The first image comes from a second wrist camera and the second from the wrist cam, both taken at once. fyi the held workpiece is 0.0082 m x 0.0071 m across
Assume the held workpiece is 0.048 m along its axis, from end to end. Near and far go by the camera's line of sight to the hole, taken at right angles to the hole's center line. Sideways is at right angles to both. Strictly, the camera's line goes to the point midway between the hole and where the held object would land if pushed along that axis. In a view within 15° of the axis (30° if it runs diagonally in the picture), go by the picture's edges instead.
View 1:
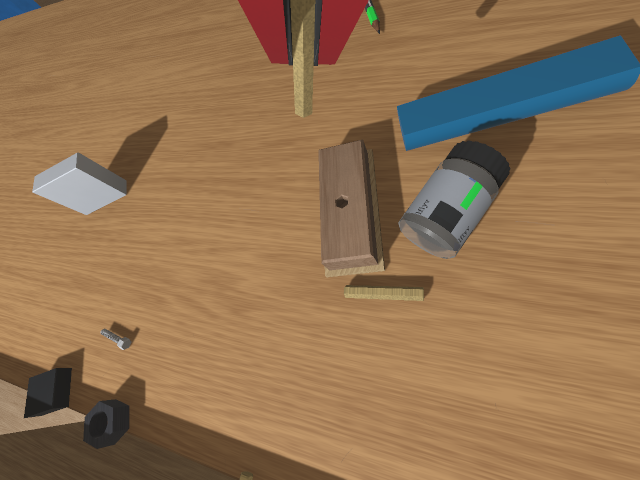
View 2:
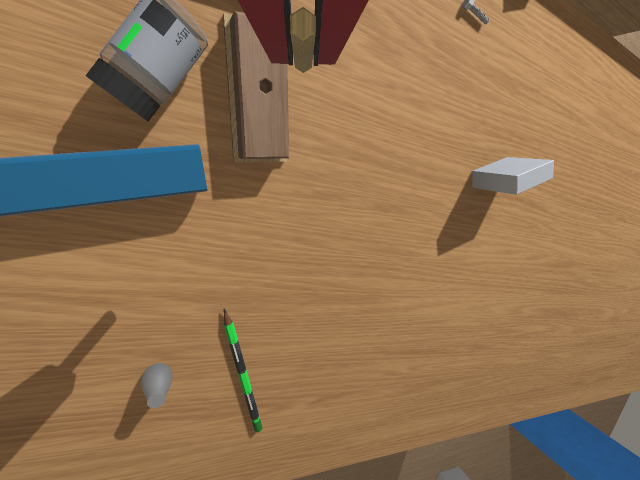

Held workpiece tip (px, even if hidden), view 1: [303, 110]
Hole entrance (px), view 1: [341, 201]
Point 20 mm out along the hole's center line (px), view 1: [332, 186]
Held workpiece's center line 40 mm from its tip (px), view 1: [302, 13]
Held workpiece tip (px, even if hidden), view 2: [303, 62]
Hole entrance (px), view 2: [265, 86]
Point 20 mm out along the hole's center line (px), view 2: [274, 81]
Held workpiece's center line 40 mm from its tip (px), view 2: [303, 32]
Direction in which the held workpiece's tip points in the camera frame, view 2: [-0.05, -0.30, 0.95]
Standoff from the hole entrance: 80.5 mm
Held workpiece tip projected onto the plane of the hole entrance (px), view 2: [257, 87]
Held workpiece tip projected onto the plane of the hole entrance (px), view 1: [350, 198]
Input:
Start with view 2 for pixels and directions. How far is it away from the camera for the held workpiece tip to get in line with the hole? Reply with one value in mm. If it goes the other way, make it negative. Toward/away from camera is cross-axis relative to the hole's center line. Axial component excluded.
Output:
5.5
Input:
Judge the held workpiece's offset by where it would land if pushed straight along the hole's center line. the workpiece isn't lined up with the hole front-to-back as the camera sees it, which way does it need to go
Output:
back, away from the camera
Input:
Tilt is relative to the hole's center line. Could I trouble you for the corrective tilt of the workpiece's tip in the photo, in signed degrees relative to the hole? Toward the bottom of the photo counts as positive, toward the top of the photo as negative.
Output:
-10°
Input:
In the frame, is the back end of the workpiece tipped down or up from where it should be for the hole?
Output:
up
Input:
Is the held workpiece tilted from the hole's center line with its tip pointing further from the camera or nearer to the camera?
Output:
Further
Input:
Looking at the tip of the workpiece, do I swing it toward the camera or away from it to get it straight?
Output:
Toward
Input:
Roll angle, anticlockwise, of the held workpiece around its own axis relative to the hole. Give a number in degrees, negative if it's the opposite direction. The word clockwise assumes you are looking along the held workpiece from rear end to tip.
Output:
0
